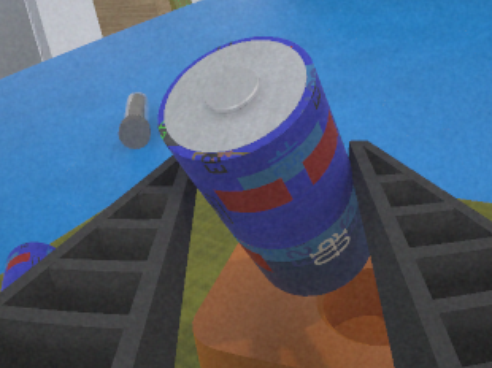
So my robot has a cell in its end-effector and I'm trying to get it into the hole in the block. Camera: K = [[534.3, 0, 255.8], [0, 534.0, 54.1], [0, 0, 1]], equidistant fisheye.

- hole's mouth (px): x=379, y=299
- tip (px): x=315, y=242
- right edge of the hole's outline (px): x=434, y=299
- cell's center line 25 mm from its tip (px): x=288, y=193
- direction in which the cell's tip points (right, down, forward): [0.34, 0.73, 0.60]
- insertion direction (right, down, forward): [0.06, 0.94, 0.32]
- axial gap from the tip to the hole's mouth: 22.9 mm
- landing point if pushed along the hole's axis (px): x=314, y=299
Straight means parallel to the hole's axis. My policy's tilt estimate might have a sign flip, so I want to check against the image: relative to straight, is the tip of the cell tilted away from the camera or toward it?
The tip is tilted away from the camera.
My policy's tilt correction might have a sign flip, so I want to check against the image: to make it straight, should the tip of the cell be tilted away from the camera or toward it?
The tip should be tilted toward the camera.
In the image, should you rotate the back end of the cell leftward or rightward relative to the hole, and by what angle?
Rightward, 13.0°
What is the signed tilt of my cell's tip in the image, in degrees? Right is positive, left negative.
13.0°
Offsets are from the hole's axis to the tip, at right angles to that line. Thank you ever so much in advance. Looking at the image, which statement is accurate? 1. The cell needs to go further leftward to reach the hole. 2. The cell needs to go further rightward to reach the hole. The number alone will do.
2
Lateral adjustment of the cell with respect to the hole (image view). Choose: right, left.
Right
